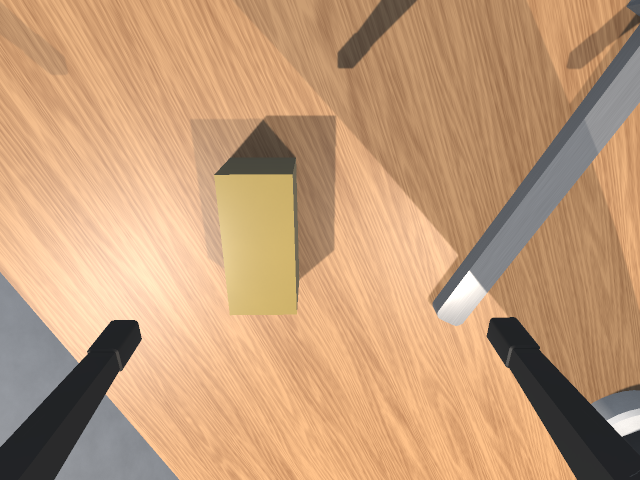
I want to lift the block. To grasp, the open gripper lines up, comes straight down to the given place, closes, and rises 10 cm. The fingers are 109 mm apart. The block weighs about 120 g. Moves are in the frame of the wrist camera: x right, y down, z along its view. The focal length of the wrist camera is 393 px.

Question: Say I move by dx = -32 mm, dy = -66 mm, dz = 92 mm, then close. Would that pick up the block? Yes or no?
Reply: Yes

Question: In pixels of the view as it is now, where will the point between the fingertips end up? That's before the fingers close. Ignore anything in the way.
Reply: (259, 170)

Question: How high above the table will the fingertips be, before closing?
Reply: 22 mm

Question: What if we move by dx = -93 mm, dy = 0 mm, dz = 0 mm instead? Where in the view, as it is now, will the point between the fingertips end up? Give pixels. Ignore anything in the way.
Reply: (20, 328)

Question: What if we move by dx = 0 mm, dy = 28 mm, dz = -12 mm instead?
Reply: (314, 435)

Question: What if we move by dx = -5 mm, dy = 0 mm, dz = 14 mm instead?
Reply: (301, 318)

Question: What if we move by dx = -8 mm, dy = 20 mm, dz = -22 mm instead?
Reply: (284, 425)

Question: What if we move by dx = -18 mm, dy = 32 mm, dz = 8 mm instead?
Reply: (262, 418)

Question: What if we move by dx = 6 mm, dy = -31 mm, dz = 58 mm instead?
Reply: (328, 232)

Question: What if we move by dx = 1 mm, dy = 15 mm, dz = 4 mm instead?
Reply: (318, 371)

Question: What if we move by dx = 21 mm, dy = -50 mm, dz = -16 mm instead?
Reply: (392, 160)
